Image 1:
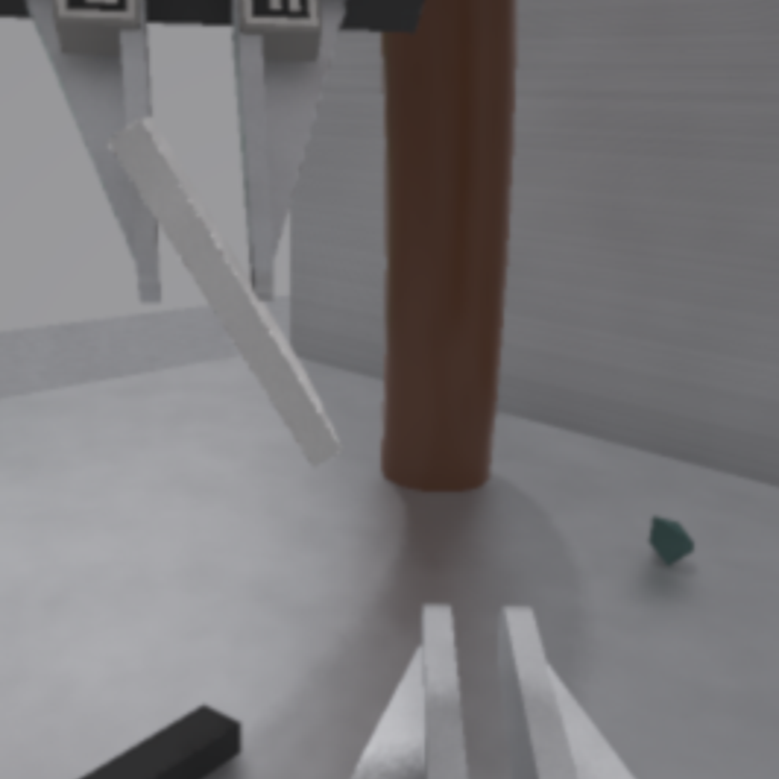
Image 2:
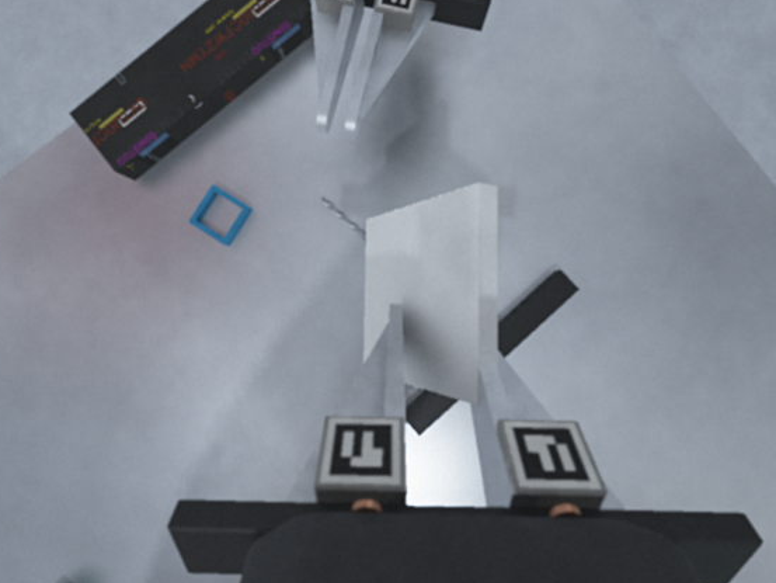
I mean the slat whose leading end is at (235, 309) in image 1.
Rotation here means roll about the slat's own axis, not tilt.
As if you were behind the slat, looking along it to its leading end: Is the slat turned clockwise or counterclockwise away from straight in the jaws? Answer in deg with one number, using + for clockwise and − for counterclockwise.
+30

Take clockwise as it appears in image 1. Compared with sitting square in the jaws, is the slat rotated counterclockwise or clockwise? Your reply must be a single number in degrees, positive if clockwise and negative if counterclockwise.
-30
